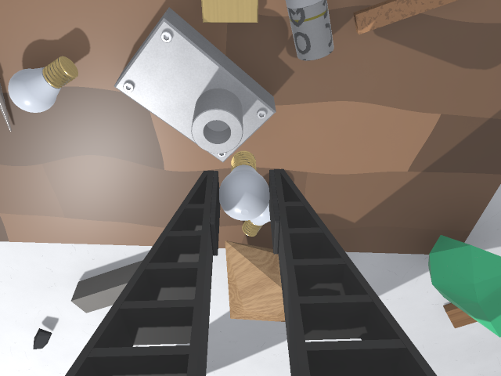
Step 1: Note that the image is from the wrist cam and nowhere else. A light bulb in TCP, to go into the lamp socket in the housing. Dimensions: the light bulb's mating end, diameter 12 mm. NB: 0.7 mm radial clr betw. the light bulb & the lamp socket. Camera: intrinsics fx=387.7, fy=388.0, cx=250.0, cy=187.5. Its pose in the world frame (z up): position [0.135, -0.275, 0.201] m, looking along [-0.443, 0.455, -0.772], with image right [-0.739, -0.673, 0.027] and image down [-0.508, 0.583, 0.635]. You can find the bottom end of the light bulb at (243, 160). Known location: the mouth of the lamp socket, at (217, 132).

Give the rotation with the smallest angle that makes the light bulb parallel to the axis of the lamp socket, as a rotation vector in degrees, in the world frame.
[0, 0, 0]
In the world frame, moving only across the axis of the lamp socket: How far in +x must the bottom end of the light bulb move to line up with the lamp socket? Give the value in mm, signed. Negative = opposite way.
+16.8
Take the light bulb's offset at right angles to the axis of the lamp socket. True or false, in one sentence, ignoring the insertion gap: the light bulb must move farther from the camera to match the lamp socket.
False, it must not move farther from the camera.
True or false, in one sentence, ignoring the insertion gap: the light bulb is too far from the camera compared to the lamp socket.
True, it is too far from the camera.
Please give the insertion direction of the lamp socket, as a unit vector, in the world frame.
[0.00, 0.00, -1.00]
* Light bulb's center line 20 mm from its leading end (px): (244, 186)
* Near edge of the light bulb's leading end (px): (244, 150)
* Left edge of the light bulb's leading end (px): (231, 160)
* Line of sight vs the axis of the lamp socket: 31°
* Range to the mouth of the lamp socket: 18.7 cm
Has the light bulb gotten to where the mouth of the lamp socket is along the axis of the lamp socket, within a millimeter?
No
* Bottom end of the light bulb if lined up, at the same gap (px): (216, 140)
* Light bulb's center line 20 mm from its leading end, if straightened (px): (244, 186)
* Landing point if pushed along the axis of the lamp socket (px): (243, 151)
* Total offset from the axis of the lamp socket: 16.8 mm
